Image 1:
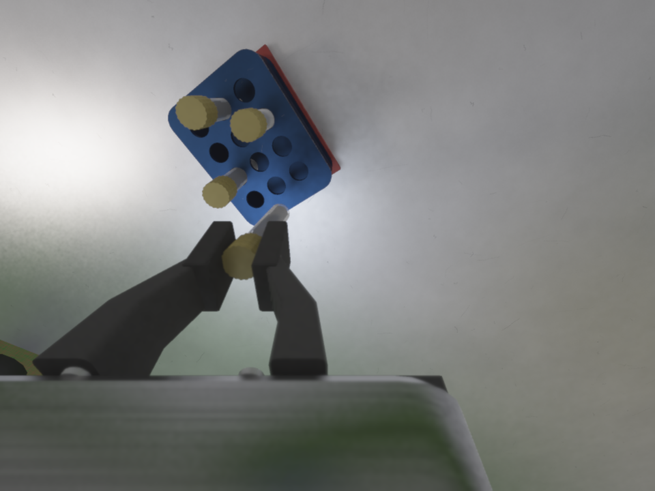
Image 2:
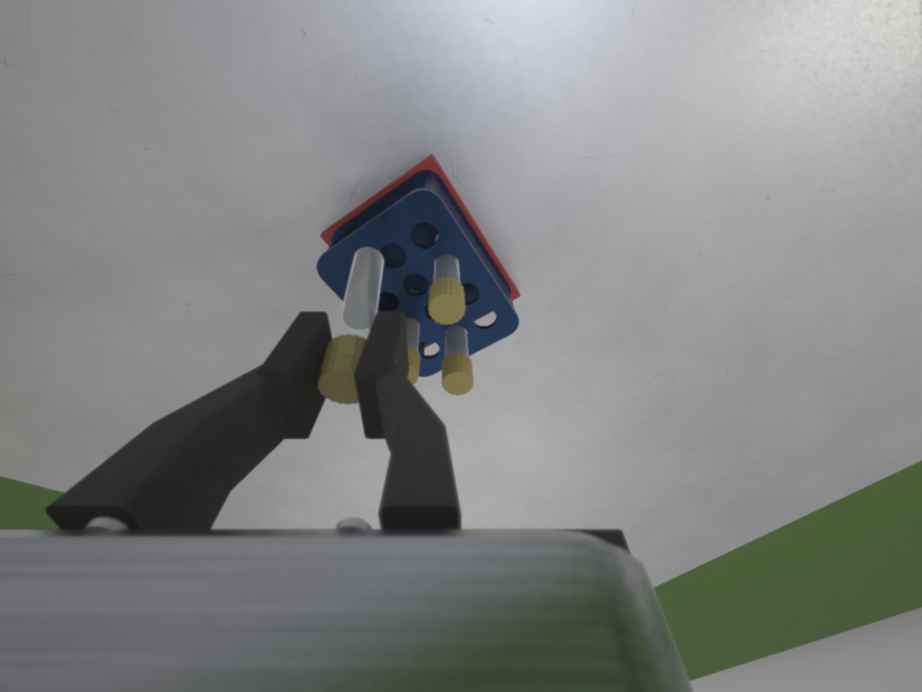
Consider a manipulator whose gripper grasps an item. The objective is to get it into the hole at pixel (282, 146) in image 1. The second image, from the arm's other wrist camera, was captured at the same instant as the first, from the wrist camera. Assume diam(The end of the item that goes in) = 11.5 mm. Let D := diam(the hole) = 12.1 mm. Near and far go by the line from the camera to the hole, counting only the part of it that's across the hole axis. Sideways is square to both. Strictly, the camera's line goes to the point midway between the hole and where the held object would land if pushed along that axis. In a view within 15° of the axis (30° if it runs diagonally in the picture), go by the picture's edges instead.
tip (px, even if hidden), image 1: [280, 212]
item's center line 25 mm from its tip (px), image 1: [269, 226]
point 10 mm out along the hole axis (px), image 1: [279, 149]
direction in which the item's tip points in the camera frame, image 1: [0.07, -0.38, 0.92]
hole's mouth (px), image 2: [386, 302]
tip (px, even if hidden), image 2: [369, 258]
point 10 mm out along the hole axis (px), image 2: [384, 313]
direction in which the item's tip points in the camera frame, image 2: [-0.07, -0.67, 0.73]
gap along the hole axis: 23 mm
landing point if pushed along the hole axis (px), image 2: [377, 236]
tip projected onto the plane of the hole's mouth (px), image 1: [286, 199]
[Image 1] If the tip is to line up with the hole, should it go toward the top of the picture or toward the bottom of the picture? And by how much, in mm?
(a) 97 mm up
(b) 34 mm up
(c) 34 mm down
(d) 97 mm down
b
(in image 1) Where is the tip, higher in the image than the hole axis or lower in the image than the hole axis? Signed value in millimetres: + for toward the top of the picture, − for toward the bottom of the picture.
-34
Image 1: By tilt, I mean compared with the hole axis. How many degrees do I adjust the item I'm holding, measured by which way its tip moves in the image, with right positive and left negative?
-2°
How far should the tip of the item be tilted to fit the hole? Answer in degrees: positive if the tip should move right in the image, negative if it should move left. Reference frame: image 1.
-2°
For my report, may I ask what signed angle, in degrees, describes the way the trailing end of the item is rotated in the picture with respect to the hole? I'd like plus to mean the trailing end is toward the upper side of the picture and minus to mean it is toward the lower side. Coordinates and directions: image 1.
+5°
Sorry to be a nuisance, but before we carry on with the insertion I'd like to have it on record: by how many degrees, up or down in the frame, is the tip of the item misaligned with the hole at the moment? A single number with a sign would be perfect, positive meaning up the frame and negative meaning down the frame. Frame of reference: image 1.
-5°
